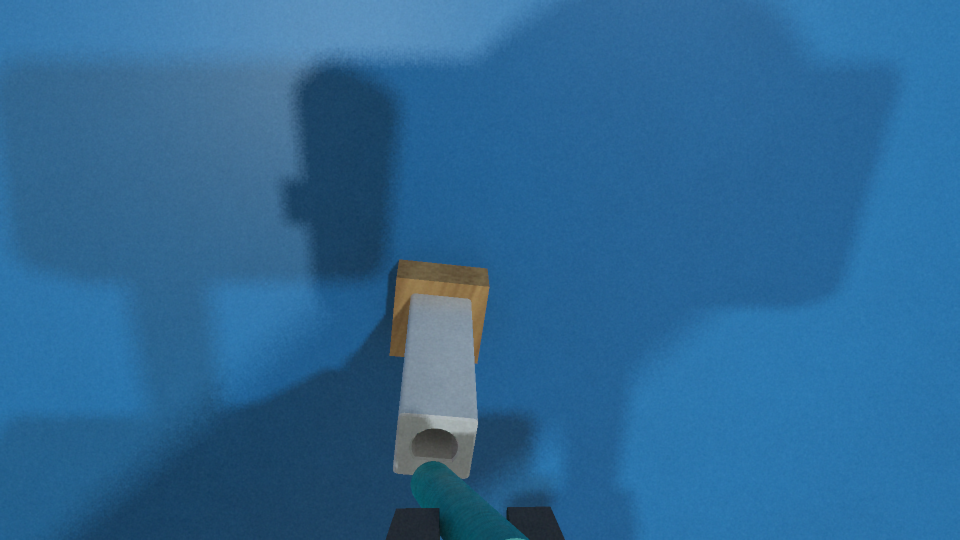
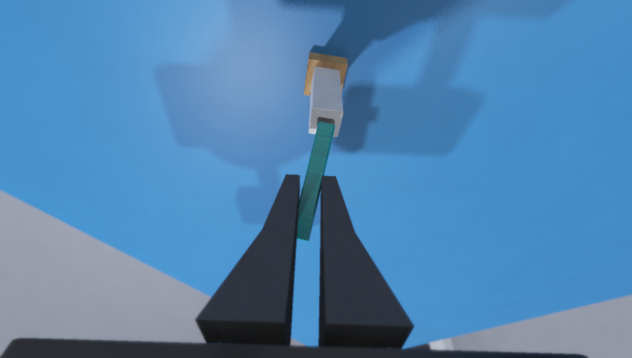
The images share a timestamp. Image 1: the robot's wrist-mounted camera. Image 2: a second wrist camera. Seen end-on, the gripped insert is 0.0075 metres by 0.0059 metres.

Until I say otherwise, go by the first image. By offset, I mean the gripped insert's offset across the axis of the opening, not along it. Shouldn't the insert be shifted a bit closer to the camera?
Yes

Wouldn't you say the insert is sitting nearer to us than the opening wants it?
No

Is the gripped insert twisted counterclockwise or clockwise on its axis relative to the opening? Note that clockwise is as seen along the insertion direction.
Counterclockwise

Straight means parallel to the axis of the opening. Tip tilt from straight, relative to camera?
33° away from the camera.

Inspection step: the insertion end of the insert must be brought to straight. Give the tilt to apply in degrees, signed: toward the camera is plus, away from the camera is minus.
33°

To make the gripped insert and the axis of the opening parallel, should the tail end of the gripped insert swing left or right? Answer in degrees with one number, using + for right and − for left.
-10
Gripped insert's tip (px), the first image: (432, 483)
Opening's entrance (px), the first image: (434, 448)
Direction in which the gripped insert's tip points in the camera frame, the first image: [-0.22, 0.10, 0.97]
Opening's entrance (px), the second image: (325, 123)
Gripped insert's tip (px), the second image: (326, 125)
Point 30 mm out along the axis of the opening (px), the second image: (326, 166)
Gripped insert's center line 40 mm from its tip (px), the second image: (305, 215)
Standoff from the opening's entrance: 5.7 mm
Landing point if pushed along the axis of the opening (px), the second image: (326, 117)
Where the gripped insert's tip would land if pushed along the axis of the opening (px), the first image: (433, 460)
